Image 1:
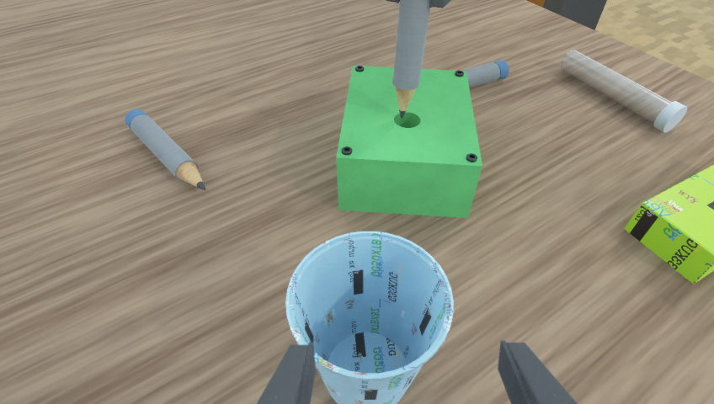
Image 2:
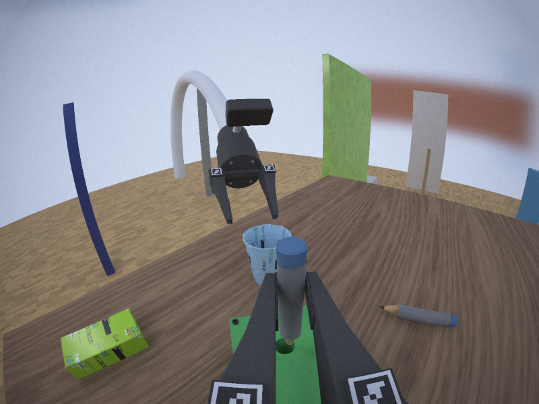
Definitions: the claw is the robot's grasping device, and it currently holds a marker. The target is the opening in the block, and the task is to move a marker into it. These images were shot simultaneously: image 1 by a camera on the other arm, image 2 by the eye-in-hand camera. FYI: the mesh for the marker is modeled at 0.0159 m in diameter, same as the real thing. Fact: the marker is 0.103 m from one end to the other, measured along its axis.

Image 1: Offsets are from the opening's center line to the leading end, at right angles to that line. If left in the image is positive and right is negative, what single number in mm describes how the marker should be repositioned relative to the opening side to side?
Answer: -3.6 mm

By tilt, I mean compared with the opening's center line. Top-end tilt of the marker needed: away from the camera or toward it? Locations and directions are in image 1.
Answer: The top end needs tilting 2° toward the camera.

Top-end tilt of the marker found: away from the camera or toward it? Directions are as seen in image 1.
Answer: The top end is tilted 2° away from the camera.

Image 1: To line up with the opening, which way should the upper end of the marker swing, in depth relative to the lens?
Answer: Toward the lens
